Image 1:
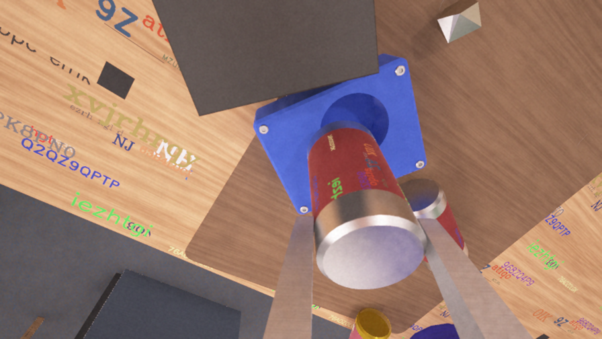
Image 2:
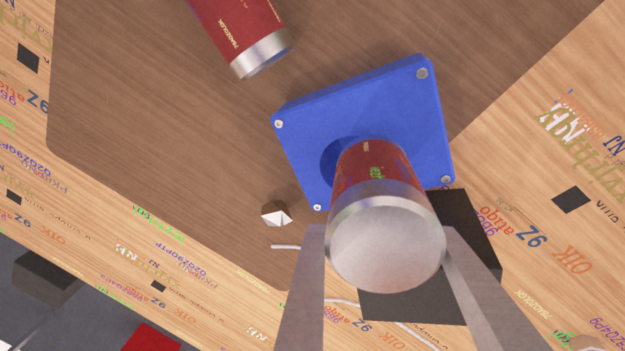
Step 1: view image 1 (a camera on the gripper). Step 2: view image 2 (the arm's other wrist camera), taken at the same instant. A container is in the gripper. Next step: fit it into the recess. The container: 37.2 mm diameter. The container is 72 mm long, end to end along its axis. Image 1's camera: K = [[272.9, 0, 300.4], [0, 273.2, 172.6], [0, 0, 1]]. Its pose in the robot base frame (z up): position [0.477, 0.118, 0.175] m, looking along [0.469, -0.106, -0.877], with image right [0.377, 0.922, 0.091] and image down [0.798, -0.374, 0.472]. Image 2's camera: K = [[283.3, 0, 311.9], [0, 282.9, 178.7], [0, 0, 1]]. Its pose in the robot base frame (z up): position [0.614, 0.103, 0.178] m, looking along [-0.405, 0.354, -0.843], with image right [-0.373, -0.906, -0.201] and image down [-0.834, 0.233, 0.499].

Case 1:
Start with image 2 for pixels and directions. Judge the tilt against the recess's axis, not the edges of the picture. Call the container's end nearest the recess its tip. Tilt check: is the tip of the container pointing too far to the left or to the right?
left
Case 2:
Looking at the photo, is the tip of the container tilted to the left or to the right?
To the left.
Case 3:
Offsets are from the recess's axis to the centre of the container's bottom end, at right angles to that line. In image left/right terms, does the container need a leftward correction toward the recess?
Yes
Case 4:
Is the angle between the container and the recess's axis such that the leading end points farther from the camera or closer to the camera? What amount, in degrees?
7 degrees farther
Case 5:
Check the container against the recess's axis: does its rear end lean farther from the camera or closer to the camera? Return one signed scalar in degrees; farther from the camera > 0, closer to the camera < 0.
-7
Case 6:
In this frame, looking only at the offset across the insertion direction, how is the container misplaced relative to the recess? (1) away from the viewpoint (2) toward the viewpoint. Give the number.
2
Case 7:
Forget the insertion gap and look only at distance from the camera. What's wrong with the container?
Too close to the camera.
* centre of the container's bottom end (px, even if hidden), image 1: [340, 150]
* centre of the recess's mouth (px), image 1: [354, 128]
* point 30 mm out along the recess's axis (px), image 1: [371, 148]
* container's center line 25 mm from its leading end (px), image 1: [348, 176]
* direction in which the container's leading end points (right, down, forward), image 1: [-0.03, -0.57, 0.82]
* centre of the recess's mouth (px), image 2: [352, 167]
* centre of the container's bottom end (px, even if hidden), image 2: [371, 167]
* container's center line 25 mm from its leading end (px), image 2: [374, 186]
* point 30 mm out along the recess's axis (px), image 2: [348, 195]
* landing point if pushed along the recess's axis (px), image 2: [371, 157]
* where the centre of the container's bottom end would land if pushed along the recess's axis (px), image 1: [336, 141]
